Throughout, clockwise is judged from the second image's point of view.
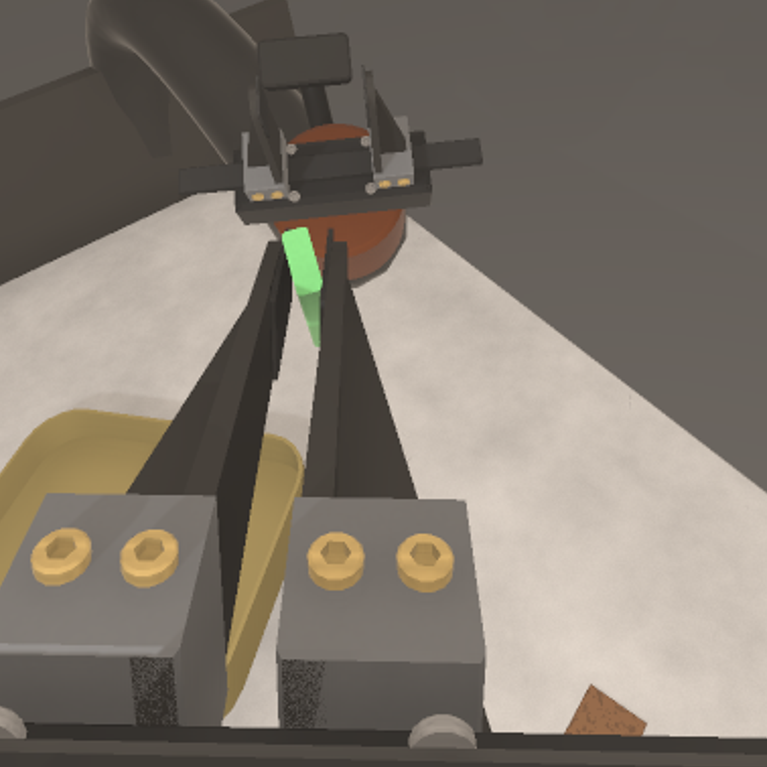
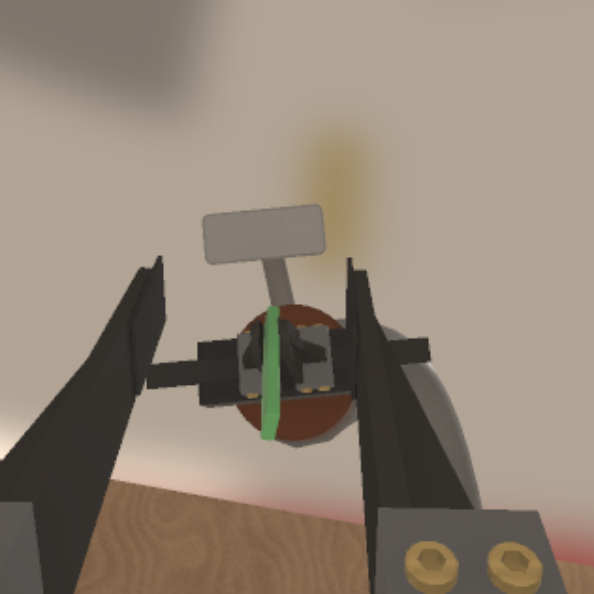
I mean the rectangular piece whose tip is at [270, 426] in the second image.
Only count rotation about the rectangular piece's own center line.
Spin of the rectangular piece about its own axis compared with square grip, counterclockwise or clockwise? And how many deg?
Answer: 18 degrees clockwise
